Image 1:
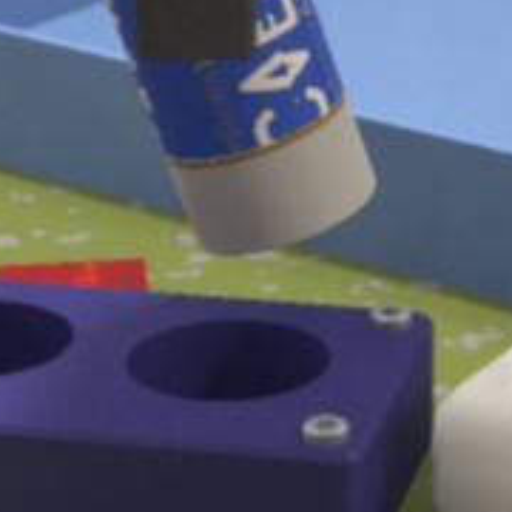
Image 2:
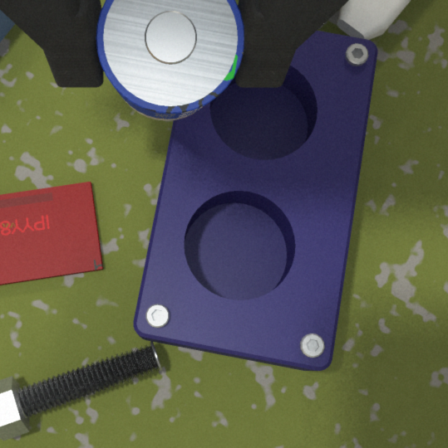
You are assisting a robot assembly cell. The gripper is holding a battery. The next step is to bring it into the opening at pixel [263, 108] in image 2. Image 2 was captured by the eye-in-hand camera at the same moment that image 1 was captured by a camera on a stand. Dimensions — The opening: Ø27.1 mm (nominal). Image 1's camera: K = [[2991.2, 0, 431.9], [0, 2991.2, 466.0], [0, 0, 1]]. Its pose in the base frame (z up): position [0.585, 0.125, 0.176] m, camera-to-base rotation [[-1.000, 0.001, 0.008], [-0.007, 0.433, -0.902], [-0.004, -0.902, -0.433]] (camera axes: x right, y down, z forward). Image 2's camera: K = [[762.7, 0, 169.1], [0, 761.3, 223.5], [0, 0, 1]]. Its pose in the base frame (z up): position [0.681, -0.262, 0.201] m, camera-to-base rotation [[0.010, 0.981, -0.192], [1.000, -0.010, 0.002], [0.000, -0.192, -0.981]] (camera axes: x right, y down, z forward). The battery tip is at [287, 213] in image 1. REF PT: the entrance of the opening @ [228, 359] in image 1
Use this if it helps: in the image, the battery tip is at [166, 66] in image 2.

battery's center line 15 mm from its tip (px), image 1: [251, 115]
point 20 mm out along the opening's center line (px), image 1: [223, 217]
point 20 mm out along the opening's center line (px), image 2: [274, 78]
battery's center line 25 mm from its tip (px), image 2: [168, 54]
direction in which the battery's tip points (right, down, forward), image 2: [-0.02, -0.11, 0.99]
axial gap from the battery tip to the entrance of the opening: 11 mm
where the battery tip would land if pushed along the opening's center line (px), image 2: [166, 83]
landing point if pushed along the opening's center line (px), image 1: [289, 289]
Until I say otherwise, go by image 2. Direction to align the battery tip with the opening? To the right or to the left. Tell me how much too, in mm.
25 mm right
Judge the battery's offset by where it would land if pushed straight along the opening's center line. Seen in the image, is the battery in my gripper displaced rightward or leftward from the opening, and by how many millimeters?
Leftward, 25 mm
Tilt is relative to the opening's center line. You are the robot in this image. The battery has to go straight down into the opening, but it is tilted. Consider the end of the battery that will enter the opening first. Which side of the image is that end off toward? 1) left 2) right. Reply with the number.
1
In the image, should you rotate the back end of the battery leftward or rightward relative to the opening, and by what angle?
Leftward, 4°
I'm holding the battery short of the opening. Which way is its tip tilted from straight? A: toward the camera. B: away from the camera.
B
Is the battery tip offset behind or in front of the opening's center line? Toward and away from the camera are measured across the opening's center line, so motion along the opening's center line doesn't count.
behind
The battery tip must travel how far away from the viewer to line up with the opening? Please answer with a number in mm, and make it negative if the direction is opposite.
-2
